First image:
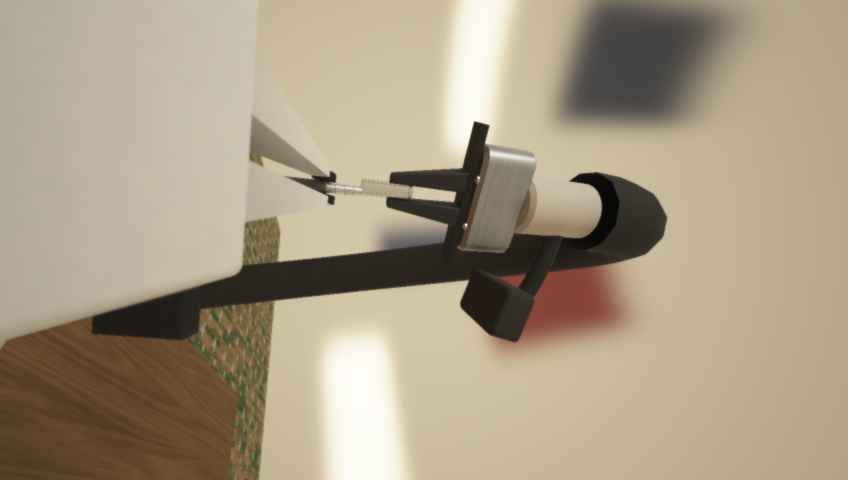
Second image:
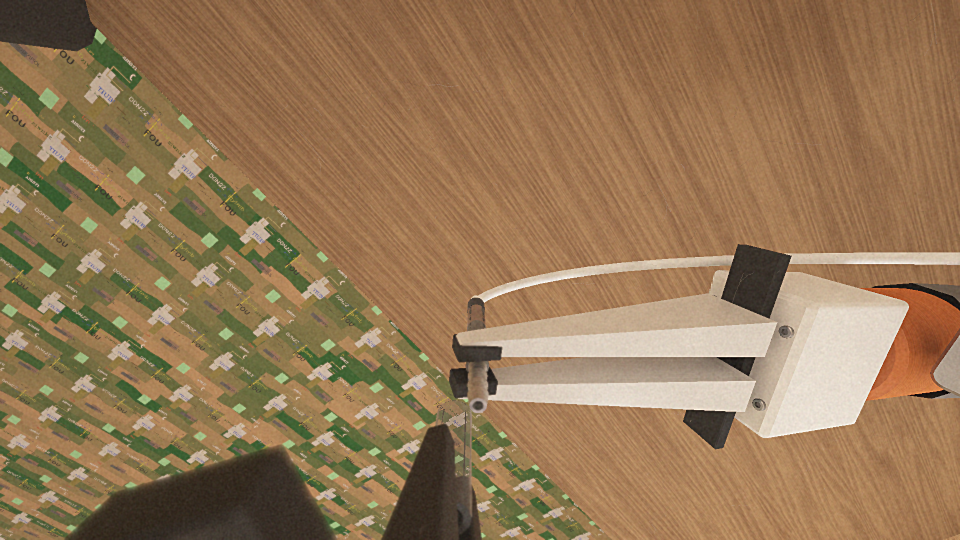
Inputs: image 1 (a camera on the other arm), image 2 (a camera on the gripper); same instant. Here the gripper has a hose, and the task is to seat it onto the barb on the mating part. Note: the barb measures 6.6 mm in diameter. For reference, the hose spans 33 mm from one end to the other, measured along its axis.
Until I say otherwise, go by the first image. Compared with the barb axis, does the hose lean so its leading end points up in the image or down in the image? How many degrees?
0°

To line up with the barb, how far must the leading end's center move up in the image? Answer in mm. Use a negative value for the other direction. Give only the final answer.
-2.9

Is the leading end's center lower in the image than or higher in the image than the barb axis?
Higher

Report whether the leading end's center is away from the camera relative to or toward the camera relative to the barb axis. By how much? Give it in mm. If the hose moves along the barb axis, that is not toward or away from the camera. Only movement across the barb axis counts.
Away, 7.0 mm

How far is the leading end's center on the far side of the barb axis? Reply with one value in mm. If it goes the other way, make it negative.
7.0

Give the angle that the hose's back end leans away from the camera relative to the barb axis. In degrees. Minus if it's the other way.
0
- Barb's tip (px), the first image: (361, 191)
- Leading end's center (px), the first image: (361, 186)
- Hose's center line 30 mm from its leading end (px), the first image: (406, 191)
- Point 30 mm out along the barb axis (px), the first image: (408, 196)
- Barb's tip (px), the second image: (478, 405)
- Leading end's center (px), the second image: (454, 414)
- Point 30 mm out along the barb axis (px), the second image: (480, 495)
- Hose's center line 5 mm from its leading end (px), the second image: (453, 426)
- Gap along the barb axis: 0.1 mm
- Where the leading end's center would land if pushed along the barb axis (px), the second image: (454, 414)
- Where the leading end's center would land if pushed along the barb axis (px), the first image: (361, 186)

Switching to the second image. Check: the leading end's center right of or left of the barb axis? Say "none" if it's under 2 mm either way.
Left

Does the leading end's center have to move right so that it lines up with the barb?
Yes
